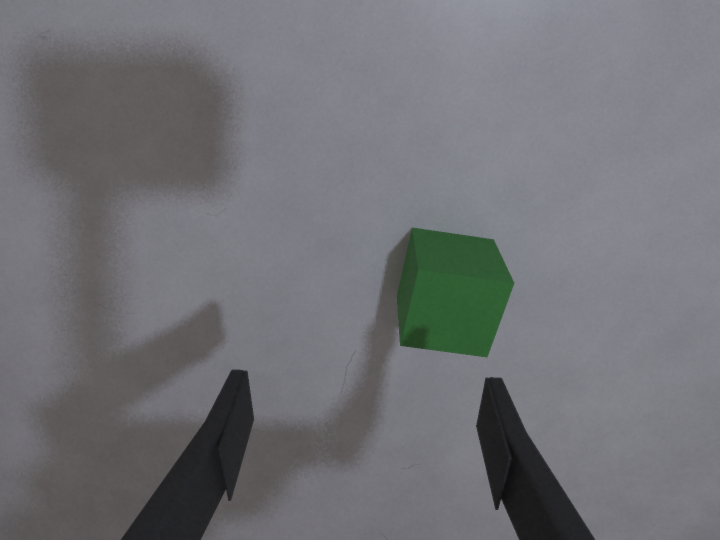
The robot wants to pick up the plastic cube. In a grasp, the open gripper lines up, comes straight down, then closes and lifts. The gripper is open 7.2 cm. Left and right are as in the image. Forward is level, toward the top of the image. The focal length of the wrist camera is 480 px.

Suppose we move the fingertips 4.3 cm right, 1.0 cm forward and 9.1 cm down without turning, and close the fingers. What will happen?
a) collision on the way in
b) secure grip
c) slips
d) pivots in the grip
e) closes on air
b

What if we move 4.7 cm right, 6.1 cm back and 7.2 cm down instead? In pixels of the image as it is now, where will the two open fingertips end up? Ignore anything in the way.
(388, 382) and (531, 386)

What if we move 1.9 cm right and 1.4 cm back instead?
(314, 427) and (534, 434)

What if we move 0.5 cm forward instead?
(249, 382) and (482, 389)

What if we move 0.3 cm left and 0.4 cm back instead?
(244, 405) and (470, 412)
